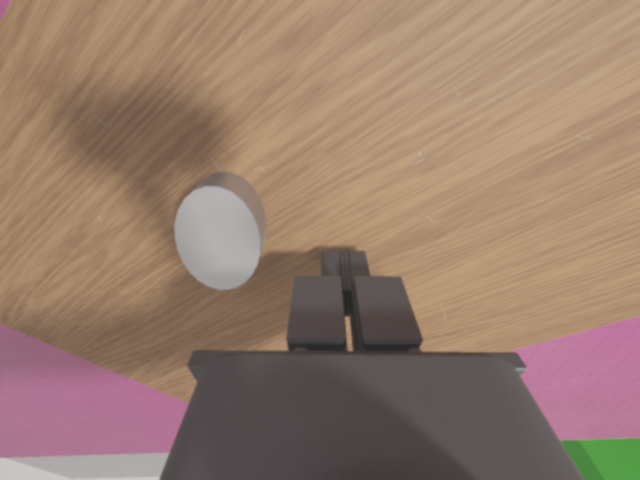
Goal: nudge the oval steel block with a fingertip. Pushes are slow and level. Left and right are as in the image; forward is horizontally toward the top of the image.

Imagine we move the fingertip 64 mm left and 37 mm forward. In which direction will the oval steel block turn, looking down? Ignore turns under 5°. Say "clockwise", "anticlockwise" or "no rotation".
anticlockwise

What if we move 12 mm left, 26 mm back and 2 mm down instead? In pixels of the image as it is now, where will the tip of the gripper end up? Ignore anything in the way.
(320, 294)

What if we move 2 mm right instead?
(346, 264)

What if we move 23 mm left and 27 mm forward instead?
(297, 220)
